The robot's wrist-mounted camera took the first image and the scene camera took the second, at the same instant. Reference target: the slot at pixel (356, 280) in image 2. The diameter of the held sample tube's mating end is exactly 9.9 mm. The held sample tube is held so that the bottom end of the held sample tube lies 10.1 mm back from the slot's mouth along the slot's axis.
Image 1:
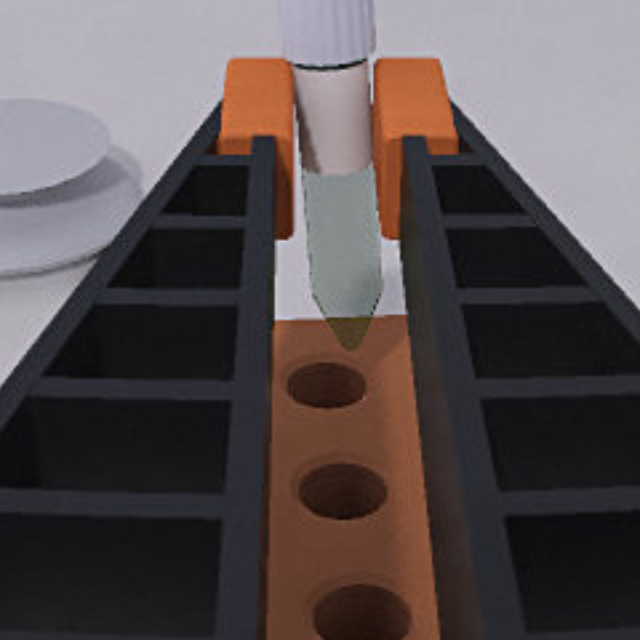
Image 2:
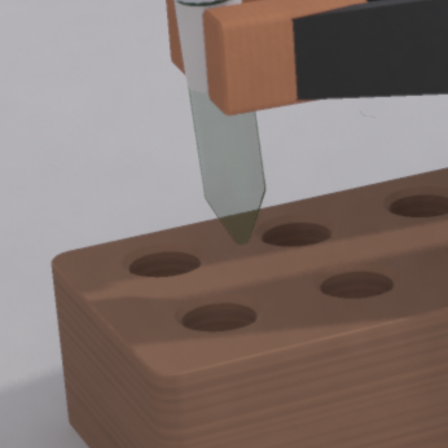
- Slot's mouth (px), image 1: [342, 484]
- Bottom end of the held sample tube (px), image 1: [351, 346]
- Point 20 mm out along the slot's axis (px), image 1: [345, 364]
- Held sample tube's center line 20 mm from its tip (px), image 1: [341, 218]
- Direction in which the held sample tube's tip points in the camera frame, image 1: [0.08, 0.95, 0.29]
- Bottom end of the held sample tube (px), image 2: [242, 240]
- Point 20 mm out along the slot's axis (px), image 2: [350, 165]
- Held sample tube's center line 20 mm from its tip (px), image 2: [226, 128]
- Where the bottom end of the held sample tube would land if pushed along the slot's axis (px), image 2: [246, 298]
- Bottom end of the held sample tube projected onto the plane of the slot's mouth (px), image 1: [349, 402]
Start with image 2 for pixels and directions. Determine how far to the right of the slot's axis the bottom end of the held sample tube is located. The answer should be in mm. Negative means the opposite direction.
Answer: -18.0
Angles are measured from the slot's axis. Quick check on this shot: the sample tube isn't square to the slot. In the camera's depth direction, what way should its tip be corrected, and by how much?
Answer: Toward the camera, 6°
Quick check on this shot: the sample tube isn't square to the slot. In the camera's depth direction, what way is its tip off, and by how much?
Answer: Away from the camera, 6°
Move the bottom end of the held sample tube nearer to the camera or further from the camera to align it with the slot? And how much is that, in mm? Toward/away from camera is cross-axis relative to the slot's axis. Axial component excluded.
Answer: 4.4 mm further
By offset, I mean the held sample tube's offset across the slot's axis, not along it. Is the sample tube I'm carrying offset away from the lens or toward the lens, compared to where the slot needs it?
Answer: It's offset toward the lens.
